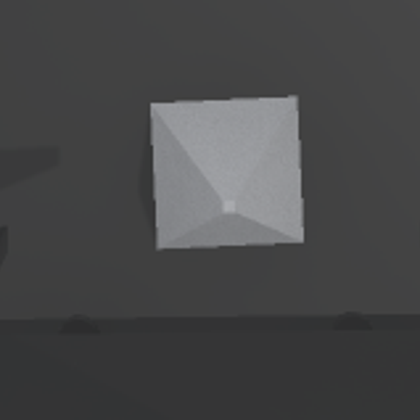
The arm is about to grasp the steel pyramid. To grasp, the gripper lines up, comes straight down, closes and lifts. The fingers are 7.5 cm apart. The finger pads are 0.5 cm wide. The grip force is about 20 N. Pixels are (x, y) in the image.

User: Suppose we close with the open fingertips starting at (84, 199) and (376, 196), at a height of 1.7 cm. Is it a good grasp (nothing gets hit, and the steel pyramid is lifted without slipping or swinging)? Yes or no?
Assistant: No
